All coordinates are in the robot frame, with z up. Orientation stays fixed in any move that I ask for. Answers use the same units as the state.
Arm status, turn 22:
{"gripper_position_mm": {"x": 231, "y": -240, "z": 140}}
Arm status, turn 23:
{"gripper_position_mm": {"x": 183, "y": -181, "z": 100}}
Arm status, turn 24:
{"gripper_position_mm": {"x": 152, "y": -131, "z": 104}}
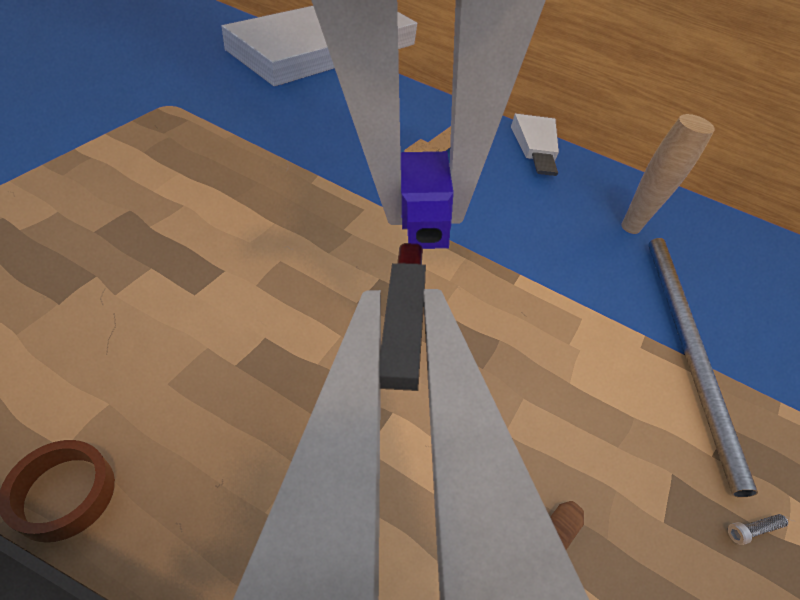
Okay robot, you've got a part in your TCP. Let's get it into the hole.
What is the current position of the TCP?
{"x": 152, "y": -131, "z": 104}
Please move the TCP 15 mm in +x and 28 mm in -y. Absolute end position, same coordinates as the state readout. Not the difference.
{"x": 167, "y": -159, "z": 104}
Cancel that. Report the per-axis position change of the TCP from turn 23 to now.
{"x": -31, "y": 50, "z": 4}
